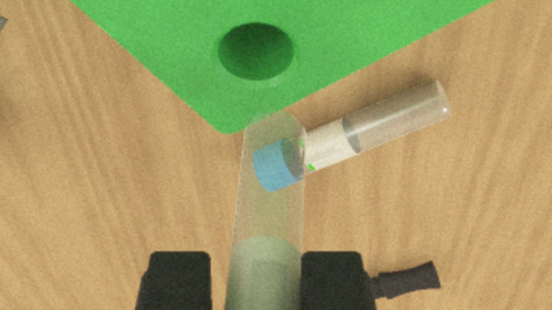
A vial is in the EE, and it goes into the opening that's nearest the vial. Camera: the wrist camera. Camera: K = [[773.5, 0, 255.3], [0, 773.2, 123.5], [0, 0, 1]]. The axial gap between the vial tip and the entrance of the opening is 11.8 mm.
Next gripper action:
Swing the vial's tail end 4 degrees right, pivoting on its tip. Shift the vial 3.8 mm left and 9.8 mm towards the camera. Then slide it straight in.

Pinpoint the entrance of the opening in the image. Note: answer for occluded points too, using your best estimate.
(255, 56)

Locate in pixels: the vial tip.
(275, 130)

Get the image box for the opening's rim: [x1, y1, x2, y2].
[217, 26, 294, 84]

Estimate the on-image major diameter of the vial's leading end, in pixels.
55 px

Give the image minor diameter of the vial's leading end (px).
39 px

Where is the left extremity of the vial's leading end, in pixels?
(247, 129)

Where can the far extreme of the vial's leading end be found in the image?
(275, 149)

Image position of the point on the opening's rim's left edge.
(217, 57)

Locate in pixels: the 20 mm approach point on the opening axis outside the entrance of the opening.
(255, 126)

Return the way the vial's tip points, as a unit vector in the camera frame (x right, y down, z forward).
[0.07, -0.70, 0.71]

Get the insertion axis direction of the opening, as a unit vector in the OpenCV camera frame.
[0.00, -0.72, 0.69]

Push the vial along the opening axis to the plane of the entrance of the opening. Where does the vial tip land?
(274, 90)

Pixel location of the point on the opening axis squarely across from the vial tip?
(255, 96)
